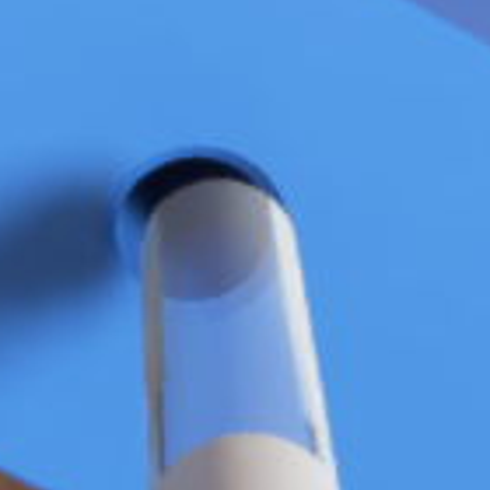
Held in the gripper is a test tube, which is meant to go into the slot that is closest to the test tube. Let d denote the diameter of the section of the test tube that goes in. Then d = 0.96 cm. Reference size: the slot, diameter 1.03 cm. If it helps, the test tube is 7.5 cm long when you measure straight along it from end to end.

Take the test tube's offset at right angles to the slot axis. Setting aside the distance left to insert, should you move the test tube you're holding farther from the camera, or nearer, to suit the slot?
Farther
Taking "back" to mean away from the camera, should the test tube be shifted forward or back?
back
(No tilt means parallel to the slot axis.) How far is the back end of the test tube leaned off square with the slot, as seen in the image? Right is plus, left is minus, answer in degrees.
-2°
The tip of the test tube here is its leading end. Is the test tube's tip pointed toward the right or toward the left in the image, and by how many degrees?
Toward the right, 2°
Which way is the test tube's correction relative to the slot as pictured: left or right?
Left
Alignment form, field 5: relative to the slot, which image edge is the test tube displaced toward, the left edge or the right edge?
Right edge
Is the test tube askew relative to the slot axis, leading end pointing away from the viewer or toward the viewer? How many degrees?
1 degree away
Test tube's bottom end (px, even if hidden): (217, 248)
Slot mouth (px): (194, 235)
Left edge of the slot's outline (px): (118, 251)
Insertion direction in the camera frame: [0.01, -0.48, 0.88]
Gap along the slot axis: 10.8 mm
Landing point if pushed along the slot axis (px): (205, 186)
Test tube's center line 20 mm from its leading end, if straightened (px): (243, 382)
